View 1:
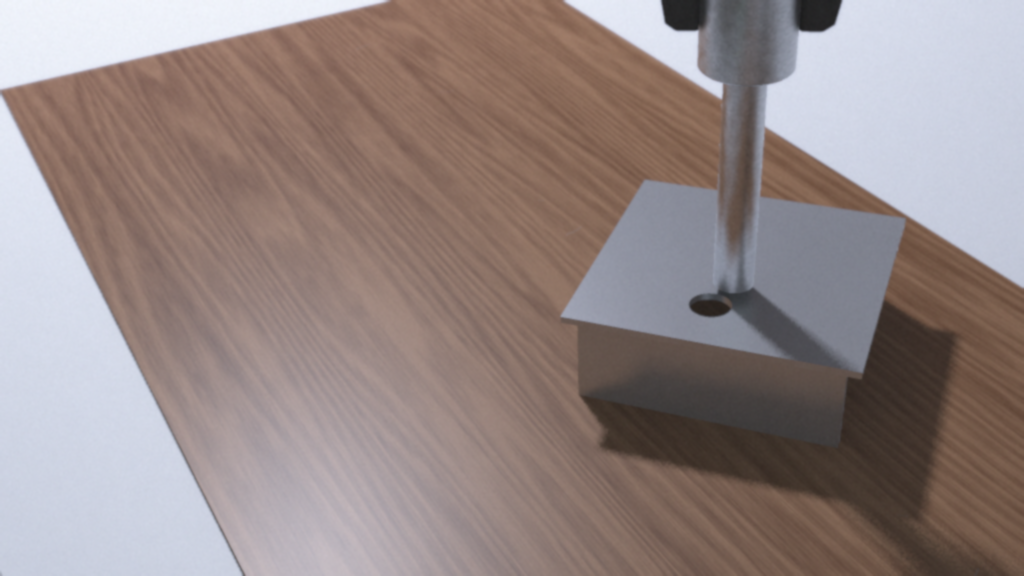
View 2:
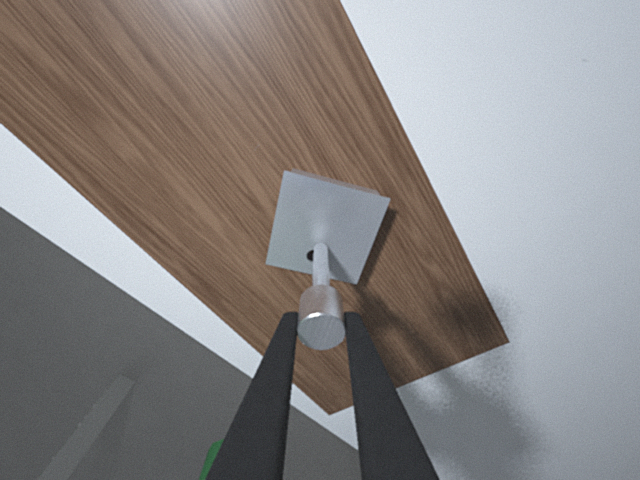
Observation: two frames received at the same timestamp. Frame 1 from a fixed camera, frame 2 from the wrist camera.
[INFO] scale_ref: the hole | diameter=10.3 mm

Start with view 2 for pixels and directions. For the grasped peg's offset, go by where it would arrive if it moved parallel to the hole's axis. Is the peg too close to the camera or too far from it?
Too close
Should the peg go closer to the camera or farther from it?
Farther
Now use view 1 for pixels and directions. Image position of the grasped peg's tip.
(733,282)
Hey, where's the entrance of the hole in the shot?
(710,305)
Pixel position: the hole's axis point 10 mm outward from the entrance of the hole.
(712,269)
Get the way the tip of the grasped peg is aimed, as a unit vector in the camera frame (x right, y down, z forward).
[0.04, 0.83, 0.55]
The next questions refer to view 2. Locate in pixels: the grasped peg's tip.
(320,249)
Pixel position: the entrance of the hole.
(313,256)
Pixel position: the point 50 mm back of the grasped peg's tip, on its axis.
(321,293)
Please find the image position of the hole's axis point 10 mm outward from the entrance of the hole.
(312,263)
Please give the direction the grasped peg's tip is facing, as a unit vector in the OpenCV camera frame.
[0.00, -0.44, 0.90]
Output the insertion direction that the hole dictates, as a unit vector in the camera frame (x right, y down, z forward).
[0.00, -0.44, 0.90]
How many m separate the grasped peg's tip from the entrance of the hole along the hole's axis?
0.0022 m
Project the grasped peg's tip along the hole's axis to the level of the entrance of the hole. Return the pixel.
(320,247)
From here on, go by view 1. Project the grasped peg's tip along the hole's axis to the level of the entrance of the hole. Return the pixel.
(732,289)
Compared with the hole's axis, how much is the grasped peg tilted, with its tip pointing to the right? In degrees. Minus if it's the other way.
0.0
